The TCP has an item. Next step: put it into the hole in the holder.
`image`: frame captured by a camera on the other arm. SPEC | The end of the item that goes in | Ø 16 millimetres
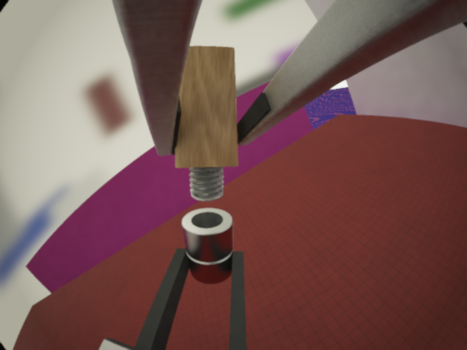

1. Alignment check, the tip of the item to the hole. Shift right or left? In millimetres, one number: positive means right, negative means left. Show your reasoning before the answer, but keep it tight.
Tip at (207, 194), hole at (207, 219)
Gap along the axis ≈ 15.5 mm
Pushed straight in, it lands at (208, 222)
Its miss has a component of 1.4 px right
Scale that way ≈ 1.92 px/mm
Offset = 1.4 / 1.92 = 0.7 mm
Final answer: -0.7
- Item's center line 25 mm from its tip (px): (206, 141)
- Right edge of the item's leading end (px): (222, 193)
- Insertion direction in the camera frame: [-0.02, 0.95, 0.30]
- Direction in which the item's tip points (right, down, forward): [-0.04, 0.94, 0.33]
